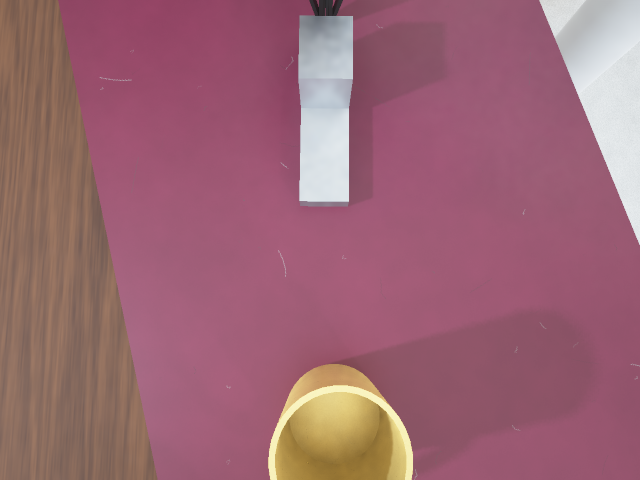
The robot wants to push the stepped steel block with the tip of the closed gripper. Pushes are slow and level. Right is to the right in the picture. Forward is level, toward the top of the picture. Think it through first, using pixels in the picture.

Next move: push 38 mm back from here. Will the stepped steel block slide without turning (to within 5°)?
Center of mass: (325, 96)
Path: (325, 17) to (325, 62)
The line of the push goes through the center of mass.
That leaves almost no lever to turn it.
Answer: Yes
